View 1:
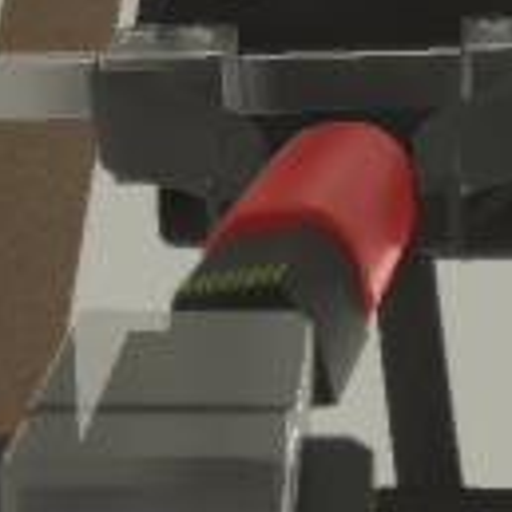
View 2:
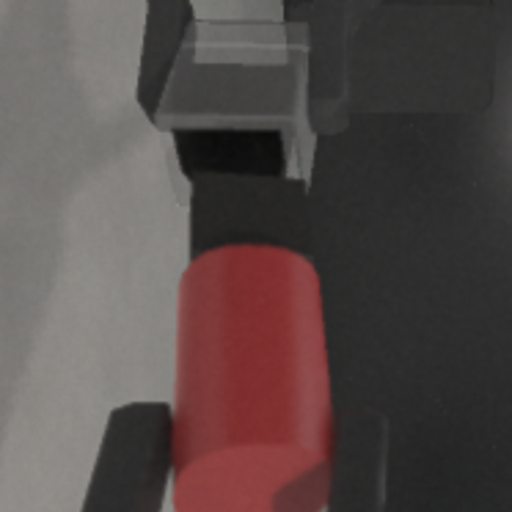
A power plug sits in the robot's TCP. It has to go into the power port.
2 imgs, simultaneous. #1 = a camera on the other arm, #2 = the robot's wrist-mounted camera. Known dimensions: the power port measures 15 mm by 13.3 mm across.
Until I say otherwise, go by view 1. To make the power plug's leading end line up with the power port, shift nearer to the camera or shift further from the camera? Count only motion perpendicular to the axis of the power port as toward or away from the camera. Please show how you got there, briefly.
View 1: tip at [243, 353], power port at [195, 403]
View 2: tip at [245, 209], power port at [233, 164]
Let g be the gap along the axis, d the offset away from view 1's camera, and s the offset to the right in view 1
s ≈ 2.9 mm
In view 1 it looks 5.2 mm out along the axis: 0.49 g - 0.87 d + 0.02 s = 5.2
In view 2 it looks 5.5 mm out along the axis: 0.68 g - 0.63 d - 0.38 s = 5.5
Solving: g = 8.9 mm, d = -0.9 mm
=> further
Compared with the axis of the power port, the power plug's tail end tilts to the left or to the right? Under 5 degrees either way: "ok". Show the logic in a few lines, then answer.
Tip at [243, 353]
30 mm back along its center line: [318, 233]
If it were straight, that would be at [271, 230]
The difference has a component of 46.1 px to the right
At about 9.21 px/mm, that's 46.1 / 9.21 = 5.0 mm
Its tail end leans asin(5.0 / 30) = 10° that way, so its tip points to the left
=> right
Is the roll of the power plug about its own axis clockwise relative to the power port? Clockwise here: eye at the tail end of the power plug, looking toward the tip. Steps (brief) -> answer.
Across its tip, its midline runs from [166, 363] to [320, 343]
Matched to the power port, that would run from [164, 346] to [322, 360]
So it's rolled about 13° clockwise
=> yes
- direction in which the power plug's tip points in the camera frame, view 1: [-0.09, 0.30, -0.95]
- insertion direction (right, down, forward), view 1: [0.08, 0.31, -0.95]
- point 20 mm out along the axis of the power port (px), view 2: [208, 267]
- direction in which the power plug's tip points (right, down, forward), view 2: [-0.21, -0.69, 0.70]
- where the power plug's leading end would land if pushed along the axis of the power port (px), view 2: [254, 166]
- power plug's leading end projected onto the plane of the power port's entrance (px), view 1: [232, 401]
